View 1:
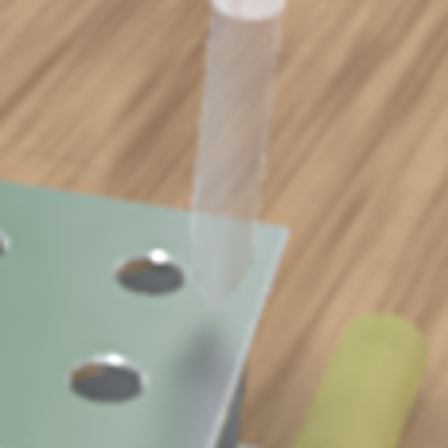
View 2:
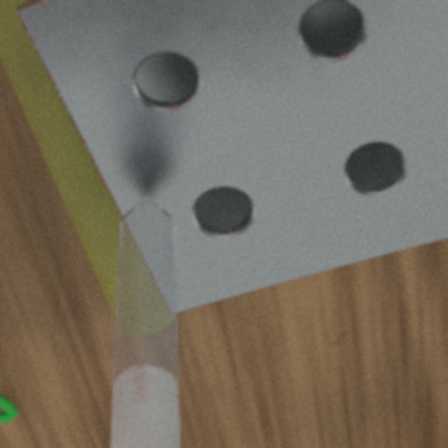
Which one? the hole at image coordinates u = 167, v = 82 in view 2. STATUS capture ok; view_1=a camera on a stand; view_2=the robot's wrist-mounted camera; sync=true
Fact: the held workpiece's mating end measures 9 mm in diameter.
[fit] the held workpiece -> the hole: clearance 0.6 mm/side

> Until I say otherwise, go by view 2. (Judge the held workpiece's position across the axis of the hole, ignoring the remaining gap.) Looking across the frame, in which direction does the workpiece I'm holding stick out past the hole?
To the left.

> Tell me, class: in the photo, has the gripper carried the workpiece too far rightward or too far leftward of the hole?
It has carried it too far leftward.

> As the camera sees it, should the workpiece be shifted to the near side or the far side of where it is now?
the near side

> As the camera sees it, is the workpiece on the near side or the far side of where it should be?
the far side
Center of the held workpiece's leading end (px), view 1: x=214, y=305
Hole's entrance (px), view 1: x=106, y=379
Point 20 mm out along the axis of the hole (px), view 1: x=115, y=256
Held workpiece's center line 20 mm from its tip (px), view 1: x=228, y=183
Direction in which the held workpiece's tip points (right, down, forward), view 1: [-0.01, 0.74, 0.67]
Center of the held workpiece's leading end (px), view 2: x=147, y=201
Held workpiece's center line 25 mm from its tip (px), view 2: x=146, y=290
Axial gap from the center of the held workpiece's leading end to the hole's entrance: 2.0 mm
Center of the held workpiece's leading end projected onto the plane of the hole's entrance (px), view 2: x=147, y=194
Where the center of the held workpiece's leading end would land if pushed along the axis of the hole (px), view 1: x=213, y=317
